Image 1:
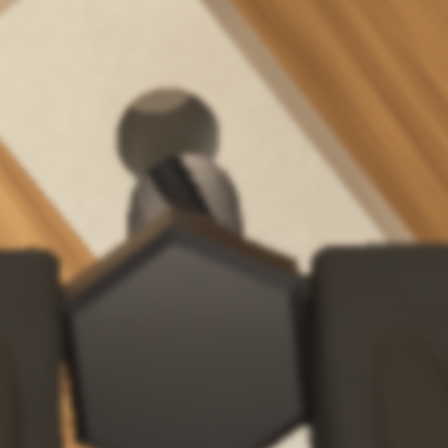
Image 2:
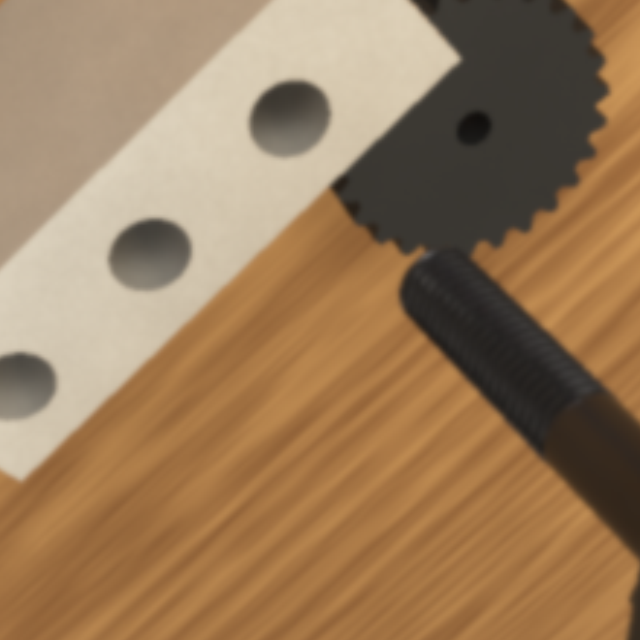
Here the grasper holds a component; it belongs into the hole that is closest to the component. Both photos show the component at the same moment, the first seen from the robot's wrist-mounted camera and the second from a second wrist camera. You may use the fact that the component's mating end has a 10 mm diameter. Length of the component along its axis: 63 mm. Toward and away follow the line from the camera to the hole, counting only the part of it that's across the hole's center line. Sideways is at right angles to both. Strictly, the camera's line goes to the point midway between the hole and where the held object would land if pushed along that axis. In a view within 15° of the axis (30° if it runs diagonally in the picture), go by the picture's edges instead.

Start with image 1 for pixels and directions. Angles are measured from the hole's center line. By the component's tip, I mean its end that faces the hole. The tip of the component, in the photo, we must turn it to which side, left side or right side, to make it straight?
left
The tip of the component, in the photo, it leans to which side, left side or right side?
right
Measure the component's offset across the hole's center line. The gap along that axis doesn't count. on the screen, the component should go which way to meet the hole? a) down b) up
a
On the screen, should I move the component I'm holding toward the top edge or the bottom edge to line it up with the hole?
bottom
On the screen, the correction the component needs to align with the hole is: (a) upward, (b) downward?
(b) downward
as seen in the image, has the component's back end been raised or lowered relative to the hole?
it's been raised.
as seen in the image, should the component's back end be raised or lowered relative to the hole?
it should be lowered.
